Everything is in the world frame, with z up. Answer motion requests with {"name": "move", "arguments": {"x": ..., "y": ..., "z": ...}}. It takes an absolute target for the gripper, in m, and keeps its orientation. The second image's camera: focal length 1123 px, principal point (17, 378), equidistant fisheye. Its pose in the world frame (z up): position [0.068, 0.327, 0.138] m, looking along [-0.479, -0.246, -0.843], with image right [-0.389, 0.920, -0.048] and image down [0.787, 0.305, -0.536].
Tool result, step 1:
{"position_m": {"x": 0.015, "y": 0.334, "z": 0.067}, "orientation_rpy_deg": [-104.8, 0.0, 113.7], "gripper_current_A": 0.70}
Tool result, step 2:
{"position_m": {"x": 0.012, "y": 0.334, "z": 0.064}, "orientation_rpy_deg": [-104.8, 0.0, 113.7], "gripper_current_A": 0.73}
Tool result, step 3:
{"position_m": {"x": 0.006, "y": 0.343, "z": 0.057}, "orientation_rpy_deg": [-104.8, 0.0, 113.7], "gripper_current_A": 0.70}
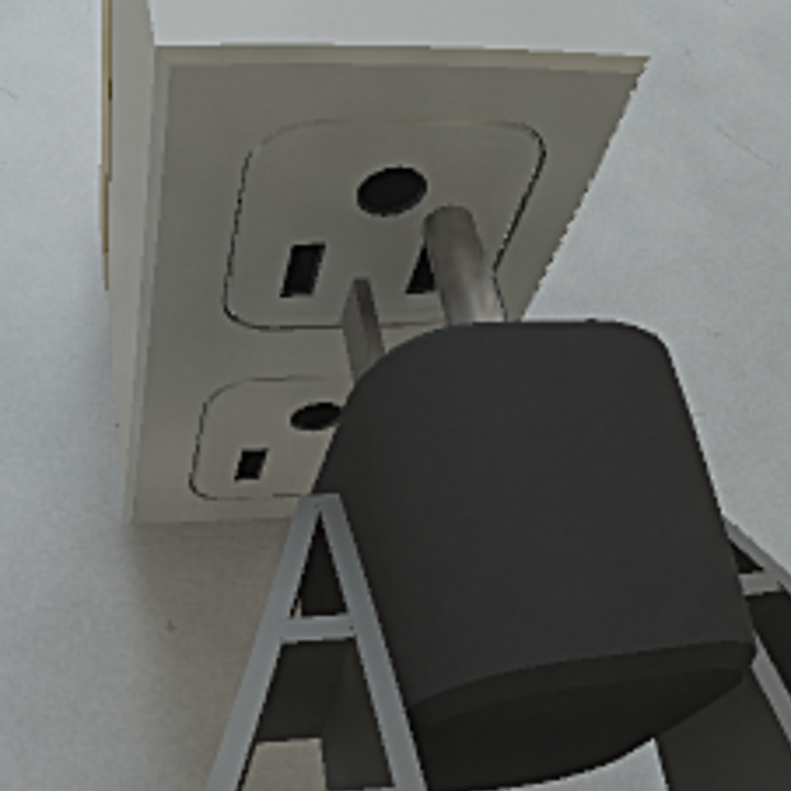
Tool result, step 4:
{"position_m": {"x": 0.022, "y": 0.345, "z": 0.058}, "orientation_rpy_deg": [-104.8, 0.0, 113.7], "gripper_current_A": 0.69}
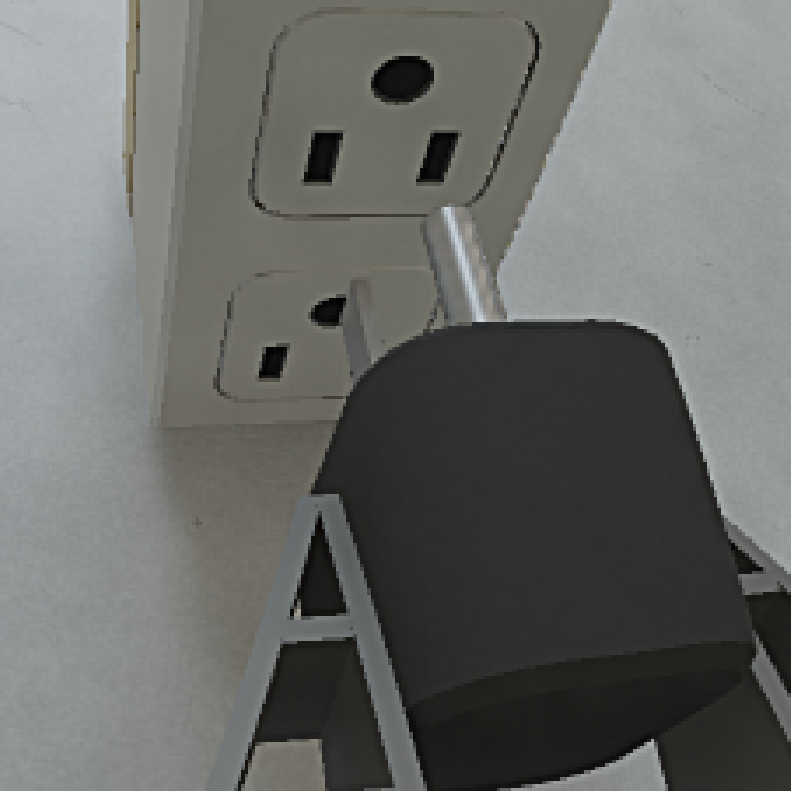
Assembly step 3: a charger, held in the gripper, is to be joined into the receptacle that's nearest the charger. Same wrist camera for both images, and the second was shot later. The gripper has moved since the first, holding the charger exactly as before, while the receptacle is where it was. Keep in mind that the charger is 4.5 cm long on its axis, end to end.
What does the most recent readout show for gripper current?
0.69 A

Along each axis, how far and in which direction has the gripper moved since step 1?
{"x": 0.007, "y": 0.011, "z": -0.009}
